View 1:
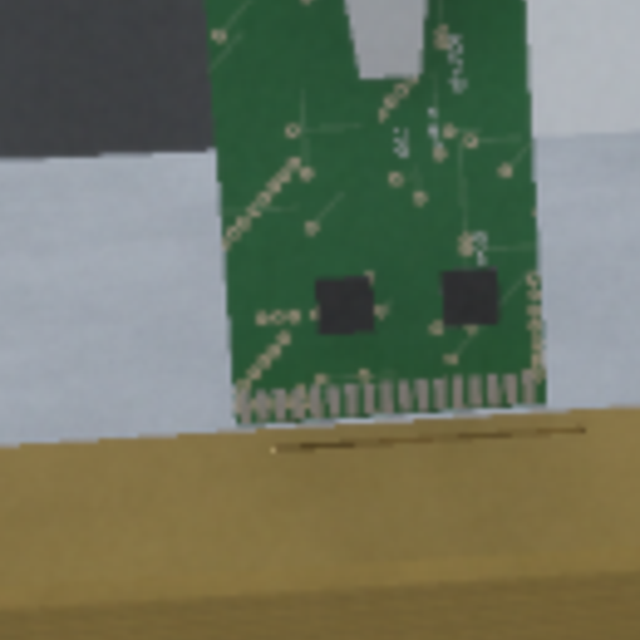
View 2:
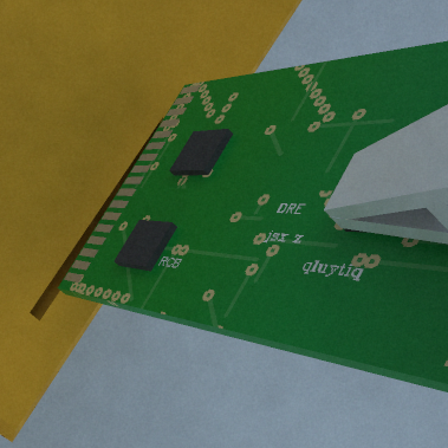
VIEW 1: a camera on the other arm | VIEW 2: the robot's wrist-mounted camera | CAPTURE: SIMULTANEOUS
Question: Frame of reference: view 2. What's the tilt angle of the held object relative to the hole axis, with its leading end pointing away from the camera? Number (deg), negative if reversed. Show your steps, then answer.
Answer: Leading end at (126, 186)
30 mm back along its center line: (300, 188)
If it were straight, that would be at (293, 180)
The difference has a component of 6.7 px further from the camera
At about 7.31 px/mm, that's 6.7 / 7.31 = 0.9 mm
Its tail end leans asin(0.9 / 30) = 2° that way, so its leading end points nearer to the camera
Final answer: -2

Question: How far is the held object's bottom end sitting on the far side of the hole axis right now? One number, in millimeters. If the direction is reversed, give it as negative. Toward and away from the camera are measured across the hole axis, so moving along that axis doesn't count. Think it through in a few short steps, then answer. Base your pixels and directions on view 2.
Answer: View 2: leading end at (126, 186), hole at (103, 215)
View 1: leading end at (391, 414), hole at (429, 439)
Let g be the gap along the axis, d the offset away from view 2's camera, and s the offset downward in view 2
s ≈ -4.1 mm
In view 2 it looks 3.1 mm out along the axis: 0.54 g + 0.84 d + 0.03 s = 3.1
In view 1 it looks 3.0 mm out along the axis: 0.94 g + 0.26 d + 0.21 s = 3.0
Solving: g = 3.7 mm, d = 1.5 mm
Final answer: +1.5

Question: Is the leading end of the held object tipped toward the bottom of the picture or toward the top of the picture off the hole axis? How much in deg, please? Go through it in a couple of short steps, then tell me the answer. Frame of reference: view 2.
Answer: Leading end at (126, 186)
30 mm back along its center line: (300, 188)
If it were straight, that would be at (293, 180)
The difference has a component of 8.6 px toward the bottom of the picture
At about 9.63 px/mm, that's 8.6 / 9.63 = 0.9 mm
Its tail end leans asin(0.9 / 30) = 2° that way, so its leading end points toward the top of the picture
Final answer: 2 degrees up

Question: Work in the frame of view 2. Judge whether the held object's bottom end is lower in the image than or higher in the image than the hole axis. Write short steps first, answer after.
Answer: Leading end at (126, 186), hole at (103, 215)
Gap along the axis ≈ 3.7 mm
Pushed straight in, it lands at (111, 186)
Its miss has a component of 28.7 px toward the top of the picture
Scale that way ≈ 6.95 px/mm
Offset = 28.7 / 6.95 = 4.1 mm
Final answer: higher

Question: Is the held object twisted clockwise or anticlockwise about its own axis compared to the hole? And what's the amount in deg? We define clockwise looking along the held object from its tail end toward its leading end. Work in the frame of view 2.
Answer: 2 degrees anticlockwise

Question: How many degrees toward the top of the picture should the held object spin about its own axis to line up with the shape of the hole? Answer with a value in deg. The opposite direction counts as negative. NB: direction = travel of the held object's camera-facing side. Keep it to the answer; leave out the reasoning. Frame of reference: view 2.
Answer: +2
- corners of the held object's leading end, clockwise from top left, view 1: (236, 423), (545, 401), (547, 405), (235, 427)
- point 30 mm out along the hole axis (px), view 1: (412, 181)
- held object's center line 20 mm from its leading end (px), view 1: (380, 240)
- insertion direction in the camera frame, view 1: [0.07, 0.99, 0.15]
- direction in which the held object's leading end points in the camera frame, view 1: [0.06, 0.99, 0.10]
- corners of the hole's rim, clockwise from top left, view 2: (162, 117), (171, 126), (39, 321), (29, 312)
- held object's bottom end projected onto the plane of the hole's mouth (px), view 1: (393, 445)
